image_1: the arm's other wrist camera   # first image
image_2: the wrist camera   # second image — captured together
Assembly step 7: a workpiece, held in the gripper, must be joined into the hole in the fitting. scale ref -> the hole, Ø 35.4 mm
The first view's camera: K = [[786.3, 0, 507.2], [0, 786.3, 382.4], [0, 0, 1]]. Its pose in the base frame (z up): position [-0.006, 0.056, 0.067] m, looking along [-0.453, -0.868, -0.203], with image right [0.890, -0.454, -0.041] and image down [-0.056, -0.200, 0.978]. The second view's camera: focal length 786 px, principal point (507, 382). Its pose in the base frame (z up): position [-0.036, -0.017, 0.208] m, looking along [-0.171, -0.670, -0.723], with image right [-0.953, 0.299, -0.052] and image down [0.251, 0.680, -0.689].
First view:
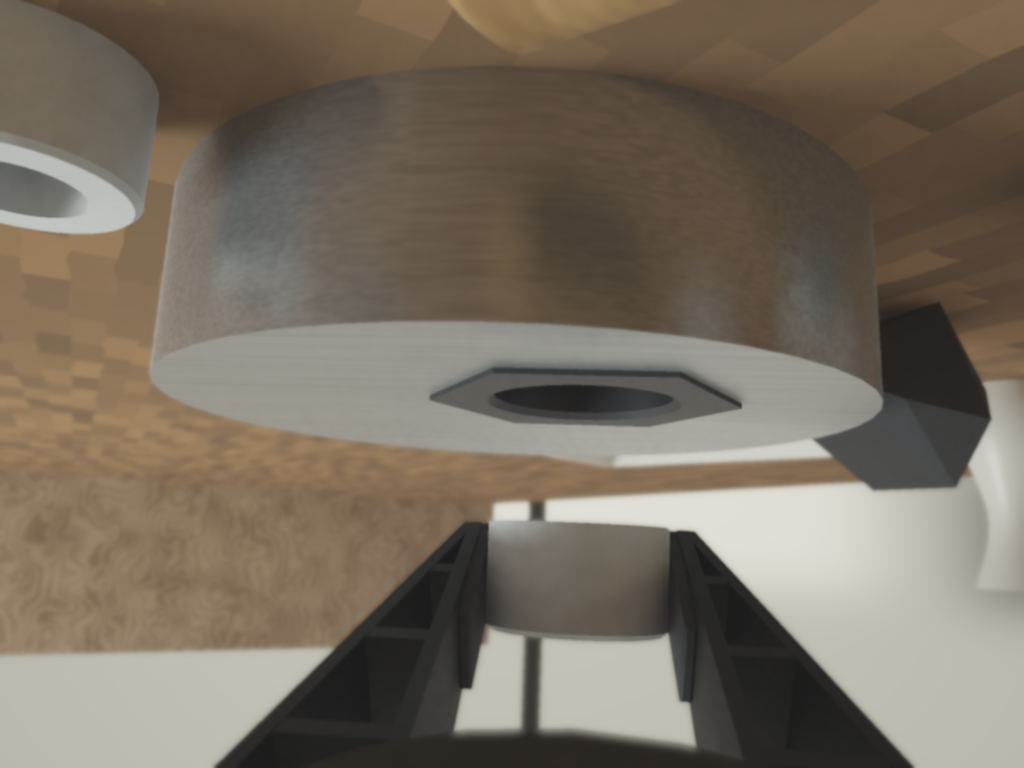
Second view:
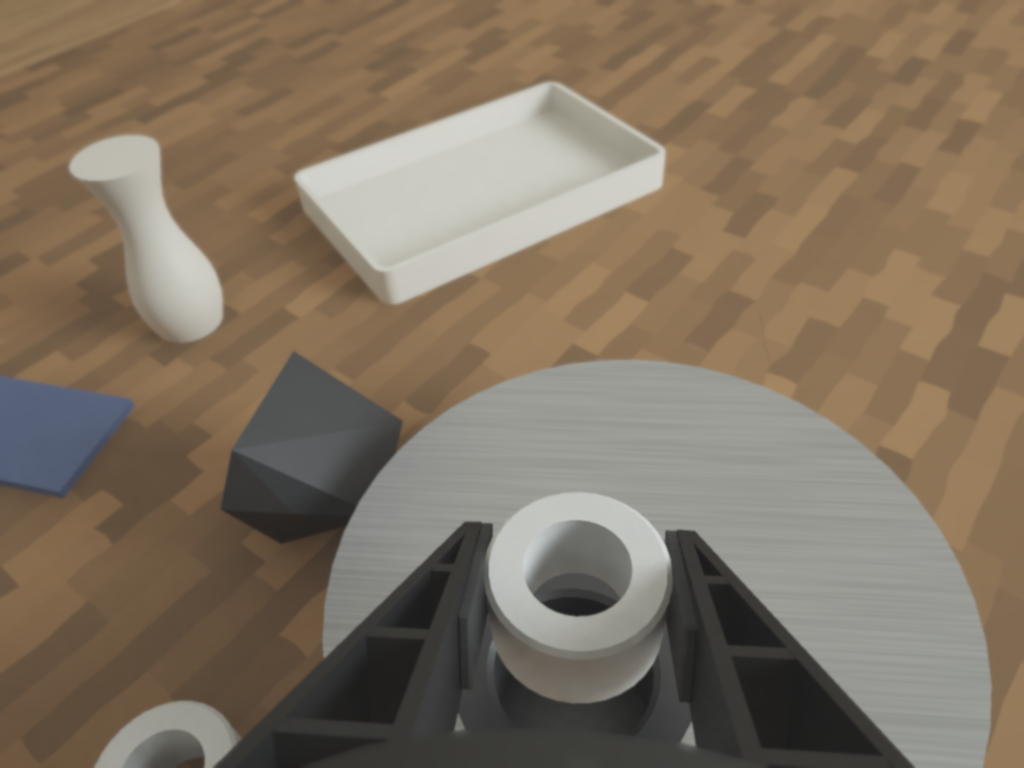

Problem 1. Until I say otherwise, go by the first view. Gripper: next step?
It's lined up and straight, so push it straight in.
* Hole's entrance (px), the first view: (583, 404)
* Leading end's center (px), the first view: (578, 524)
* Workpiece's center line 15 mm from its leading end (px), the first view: (576, 606)
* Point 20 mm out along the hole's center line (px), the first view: (580, 507)
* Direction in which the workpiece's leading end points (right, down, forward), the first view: [0.04, -0.98, 0.20]
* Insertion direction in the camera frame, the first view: [0.04, -0.98, 0.20]
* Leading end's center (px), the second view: (576, 617)
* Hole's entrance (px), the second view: (573, 666)
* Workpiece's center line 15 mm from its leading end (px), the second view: (577, 578)
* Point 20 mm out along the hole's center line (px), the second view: (573, 624)
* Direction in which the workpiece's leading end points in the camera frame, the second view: [0.05, 0.69, 0.72]
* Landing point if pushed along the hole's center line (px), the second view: (574, 667)
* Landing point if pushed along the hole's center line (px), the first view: (581, 404)

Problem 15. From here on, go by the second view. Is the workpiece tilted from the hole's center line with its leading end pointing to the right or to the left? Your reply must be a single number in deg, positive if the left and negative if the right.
0
